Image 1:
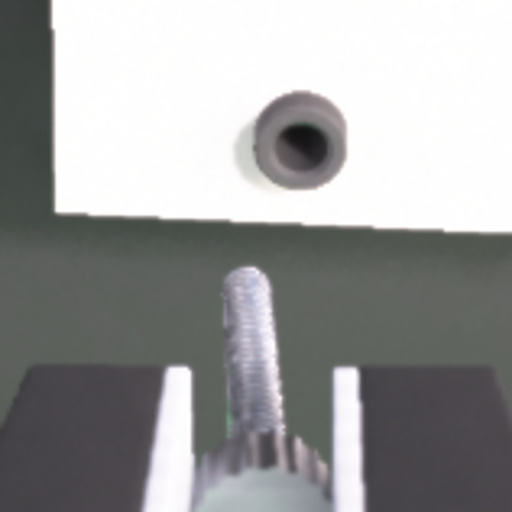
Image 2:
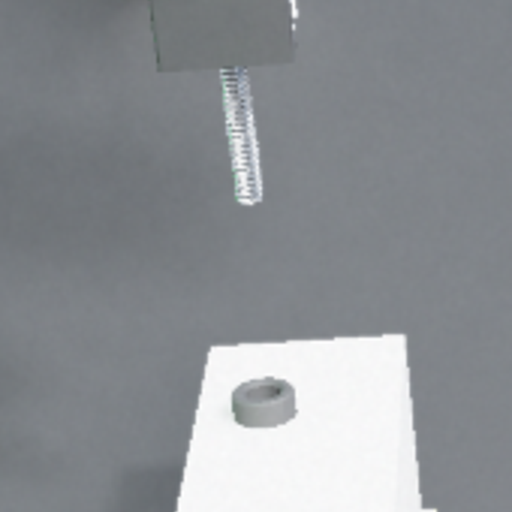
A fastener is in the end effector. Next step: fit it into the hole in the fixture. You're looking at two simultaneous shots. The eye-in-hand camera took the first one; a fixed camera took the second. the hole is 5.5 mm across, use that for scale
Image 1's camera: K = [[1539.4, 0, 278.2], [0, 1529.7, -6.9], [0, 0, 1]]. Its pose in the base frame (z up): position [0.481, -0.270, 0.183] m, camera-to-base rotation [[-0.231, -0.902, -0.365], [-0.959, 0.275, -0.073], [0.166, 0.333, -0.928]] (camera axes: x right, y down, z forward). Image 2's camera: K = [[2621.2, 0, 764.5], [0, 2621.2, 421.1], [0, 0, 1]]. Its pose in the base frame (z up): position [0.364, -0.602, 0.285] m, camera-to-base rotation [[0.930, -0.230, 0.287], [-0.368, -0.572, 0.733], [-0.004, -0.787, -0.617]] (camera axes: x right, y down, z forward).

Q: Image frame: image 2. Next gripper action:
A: Tilt the fastener's tail end 4.7° further from the camera, pivoting on its leading end. Move the fastener 1.6 mm to the left and 4.1 mm nearer to the camera. Then push it straight in.
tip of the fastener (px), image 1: [246, 286]
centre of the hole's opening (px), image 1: [300, 150]
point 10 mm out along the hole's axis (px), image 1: [299, 195]
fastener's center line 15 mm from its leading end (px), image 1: [253, 388]
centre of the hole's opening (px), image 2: [262, 389]
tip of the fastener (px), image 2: [249, 199]
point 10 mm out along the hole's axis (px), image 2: [255, 330]
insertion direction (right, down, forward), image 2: [0.02, 0.89, 0.46]
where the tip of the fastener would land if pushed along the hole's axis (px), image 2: [271, 377]
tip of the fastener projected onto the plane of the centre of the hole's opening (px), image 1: [259, 138]
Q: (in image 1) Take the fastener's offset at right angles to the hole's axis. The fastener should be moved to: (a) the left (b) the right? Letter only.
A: b
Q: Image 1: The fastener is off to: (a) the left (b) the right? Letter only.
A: a
